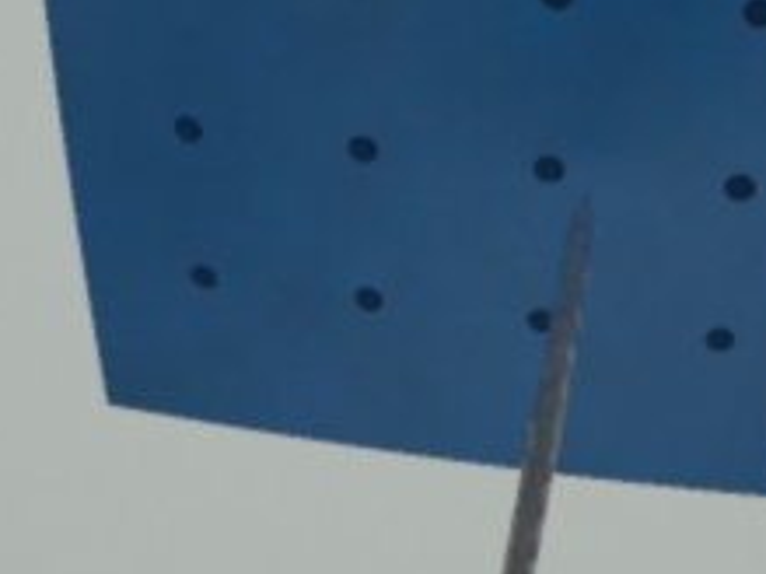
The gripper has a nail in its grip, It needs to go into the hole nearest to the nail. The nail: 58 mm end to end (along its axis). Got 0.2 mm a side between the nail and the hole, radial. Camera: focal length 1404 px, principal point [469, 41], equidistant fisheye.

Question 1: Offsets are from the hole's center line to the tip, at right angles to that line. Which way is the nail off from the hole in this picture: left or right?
right

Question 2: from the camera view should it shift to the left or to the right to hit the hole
to the left

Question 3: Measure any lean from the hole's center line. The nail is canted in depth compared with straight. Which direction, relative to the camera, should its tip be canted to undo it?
Away from the camera

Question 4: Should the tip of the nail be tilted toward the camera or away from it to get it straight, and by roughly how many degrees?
Away from the camera, 25°

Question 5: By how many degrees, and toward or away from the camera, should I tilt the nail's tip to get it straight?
25 degrees, away from the camera.
